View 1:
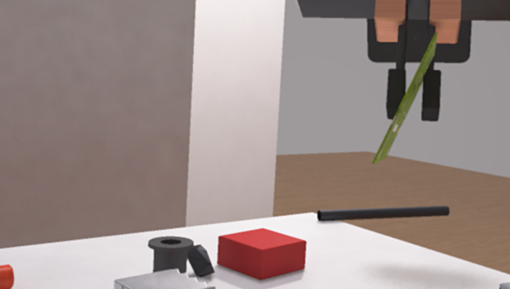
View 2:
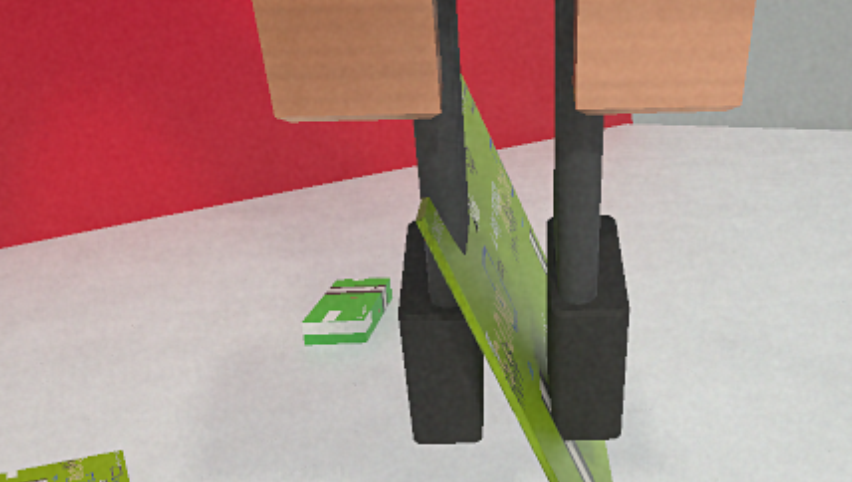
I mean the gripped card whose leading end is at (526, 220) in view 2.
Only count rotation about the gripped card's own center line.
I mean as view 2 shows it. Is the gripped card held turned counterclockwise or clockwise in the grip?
Counterclockwise
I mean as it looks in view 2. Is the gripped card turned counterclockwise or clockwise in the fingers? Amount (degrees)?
Counterclockwise, 23°
